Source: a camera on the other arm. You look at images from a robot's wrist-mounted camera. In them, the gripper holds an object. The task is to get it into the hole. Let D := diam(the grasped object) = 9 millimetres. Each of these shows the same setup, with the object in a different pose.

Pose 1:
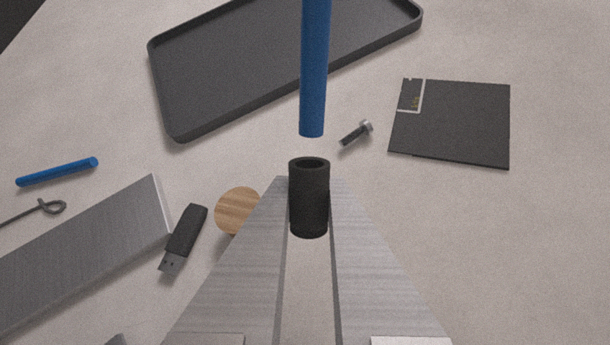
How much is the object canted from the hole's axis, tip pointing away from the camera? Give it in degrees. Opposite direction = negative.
7
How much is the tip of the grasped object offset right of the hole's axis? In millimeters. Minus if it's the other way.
0.5
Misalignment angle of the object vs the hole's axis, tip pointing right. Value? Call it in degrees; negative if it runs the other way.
-2
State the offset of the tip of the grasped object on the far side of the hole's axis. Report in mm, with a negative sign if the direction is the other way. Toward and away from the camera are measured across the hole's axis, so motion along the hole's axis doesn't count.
0.1
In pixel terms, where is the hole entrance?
(309, 163)

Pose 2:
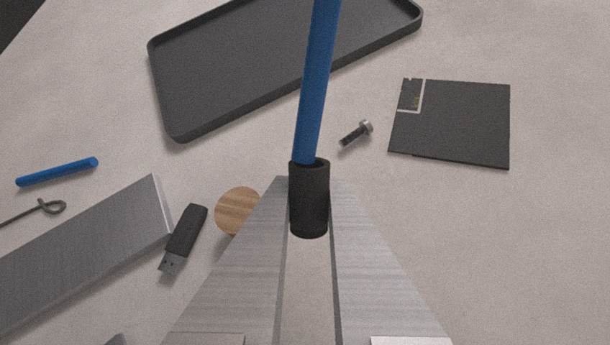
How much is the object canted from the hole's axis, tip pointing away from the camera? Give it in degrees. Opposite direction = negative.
-2
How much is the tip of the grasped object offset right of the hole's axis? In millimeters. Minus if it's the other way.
-2.5
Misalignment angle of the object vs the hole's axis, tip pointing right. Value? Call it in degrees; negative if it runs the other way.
-9
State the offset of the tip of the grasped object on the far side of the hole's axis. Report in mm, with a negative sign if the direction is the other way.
1.0
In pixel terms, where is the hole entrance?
(309, 163)

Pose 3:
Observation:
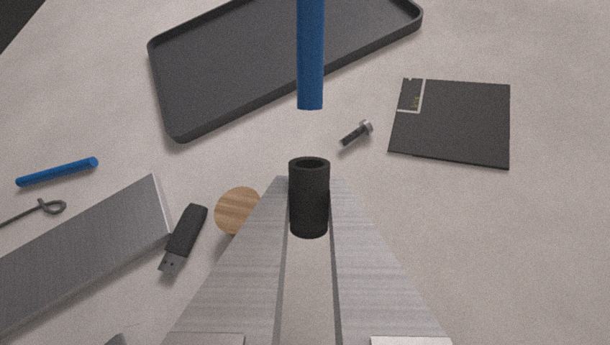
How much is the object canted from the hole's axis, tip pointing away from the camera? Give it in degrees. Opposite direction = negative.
0
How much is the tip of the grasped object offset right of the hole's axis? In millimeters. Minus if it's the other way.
0.0
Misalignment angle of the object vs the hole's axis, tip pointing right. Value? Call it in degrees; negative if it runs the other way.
0
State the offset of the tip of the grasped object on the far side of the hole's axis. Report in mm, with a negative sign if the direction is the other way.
0.0
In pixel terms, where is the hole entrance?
(309, 163)

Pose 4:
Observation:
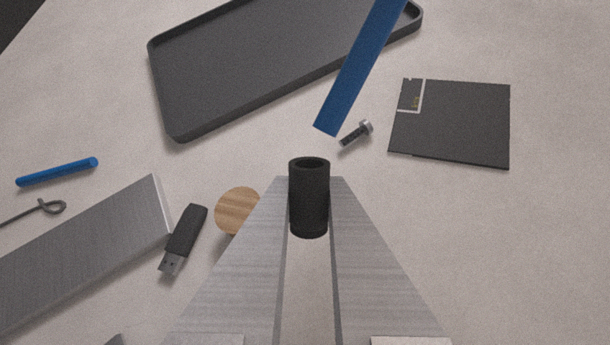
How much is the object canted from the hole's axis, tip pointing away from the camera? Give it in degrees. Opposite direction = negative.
-9
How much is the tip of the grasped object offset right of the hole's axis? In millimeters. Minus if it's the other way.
5.0
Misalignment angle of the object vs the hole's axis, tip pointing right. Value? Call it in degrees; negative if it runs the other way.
-26
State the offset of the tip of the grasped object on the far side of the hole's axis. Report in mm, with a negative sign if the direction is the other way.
-5.0
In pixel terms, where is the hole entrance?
(309, 163)

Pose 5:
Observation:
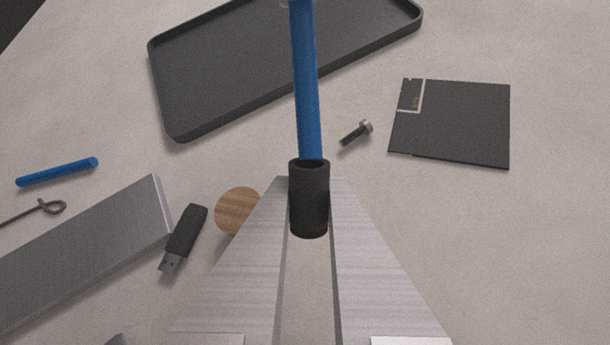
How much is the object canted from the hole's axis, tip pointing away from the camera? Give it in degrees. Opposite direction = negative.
-19
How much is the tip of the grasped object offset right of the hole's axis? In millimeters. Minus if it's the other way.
0.5
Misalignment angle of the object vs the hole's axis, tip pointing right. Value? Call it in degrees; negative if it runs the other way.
4
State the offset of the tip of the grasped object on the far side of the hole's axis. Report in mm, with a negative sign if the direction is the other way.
0.1
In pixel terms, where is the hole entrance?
(309, 163)

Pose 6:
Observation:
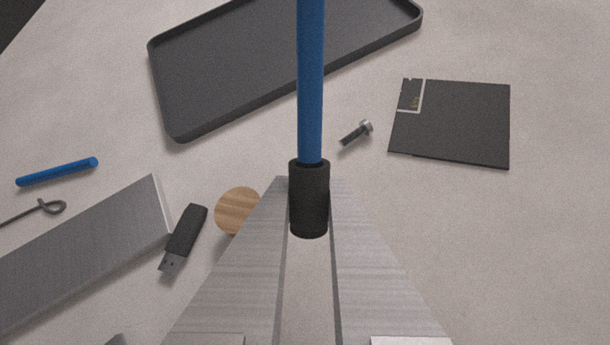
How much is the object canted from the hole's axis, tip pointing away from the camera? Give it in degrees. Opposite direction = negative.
0
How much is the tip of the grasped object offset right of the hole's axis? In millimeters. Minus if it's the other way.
0.0
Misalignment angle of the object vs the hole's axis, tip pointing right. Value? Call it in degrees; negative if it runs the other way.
0
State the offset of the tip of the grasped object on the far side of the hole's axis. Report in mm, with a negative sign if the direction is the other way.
0.4
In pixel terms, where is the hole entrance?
(309, 163)

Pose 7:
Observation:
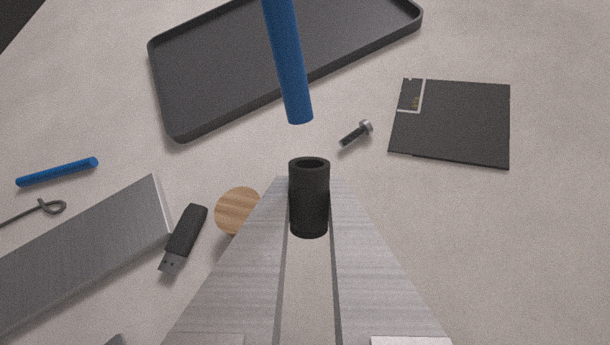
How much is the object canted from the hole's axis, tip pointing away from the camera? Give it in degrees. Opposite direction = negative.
12
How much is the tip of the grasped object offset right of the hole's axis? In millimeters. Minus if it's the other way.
-3.1
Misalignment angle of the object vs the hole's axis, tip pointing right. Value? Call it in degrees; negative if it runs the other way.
10
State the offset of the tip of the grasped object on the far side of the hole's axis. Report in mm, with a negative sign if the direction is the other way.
-3.0
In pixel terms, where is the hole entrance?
(309, 163)

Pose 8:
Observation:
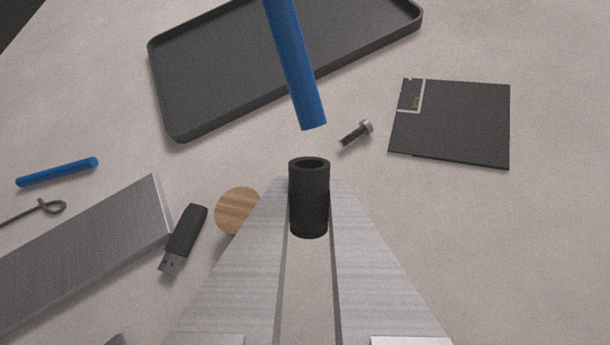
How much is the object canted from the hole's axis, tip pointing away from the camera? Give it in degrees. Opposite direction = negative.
-5
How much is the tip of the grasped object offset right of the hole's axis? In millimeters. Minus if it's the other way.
1.5
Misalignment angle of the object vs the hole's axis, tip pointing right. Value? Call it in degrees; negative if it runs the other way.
17
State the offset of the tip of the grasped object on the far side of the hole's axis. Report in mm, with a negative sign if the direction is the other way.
-7.2
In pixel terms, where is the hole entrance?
(309, 163)
